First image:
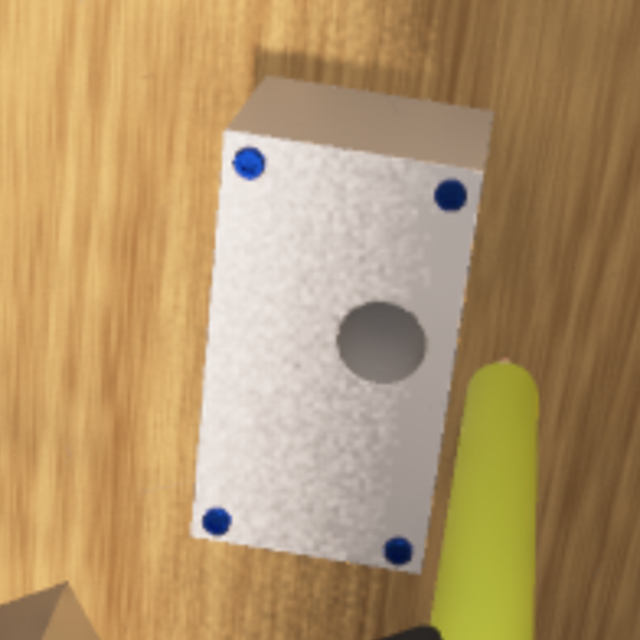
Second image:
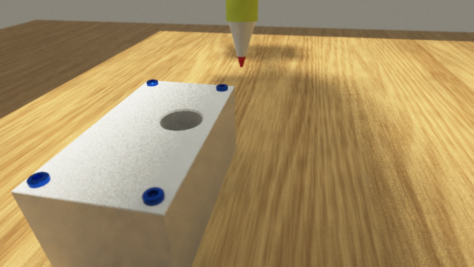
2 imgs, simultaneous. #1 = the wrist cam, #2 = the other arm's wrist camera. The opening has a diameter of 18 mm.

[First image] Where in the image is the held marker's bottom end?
[505, 360]
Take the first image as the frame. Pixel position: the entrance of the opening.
[380, 345]
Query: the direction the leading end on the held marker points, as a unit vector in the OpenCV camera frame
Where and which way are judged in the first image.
[0.06, -0.23, 0.97]
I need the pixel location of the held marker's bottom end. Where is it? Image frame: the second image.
[241, 67]
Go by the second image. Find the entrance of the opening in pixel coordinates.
[181, 119]
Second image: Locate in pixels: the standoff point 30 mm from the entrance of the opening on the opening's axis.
[172, 48]
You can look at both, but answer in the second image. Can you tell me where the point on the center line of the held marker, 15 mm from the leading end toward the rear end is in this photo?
[241, 28]
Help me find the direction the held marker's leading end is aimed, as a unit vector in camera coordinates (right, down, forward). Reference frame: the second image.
[0.00, 0.91, 0.41]
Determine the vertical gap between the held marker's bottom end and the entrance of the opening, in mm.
20
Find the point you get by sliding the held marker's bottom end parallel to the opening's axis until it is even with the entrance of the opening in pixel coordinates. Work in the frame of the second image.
[241, 111]
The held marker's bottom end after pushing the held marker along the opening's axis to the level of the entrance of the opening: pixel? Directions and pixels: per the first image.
[509, 312]
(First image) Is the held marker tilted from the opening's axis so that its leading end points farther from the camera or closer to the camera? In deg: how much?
7.2 degrees farther
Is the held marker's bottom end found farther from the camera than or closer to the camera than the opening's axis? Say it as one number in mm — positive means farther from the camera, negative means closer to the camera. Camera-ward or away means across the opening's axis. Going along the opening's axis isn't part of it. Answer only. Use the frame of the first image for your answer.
-12
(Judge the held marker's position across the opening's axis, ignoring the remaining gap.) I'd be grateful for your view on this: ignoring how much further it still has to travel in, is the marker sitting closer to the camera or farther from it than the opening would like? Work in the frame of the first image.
closer
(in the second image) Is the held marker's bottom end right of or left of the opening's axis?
Right
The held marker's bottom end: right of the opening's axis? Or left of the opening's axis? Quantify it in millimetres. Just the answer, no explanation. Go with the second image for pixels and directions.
27 mm right
